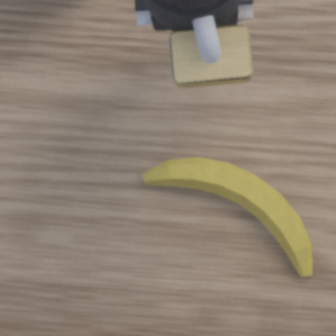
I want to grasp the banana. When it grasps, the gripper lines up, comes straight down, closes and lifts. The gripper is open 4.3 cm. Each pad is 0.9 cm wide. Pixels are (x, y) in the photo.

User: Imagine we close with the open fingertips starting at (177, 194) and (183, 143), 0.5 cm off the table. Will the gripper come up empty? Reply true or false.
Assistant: false
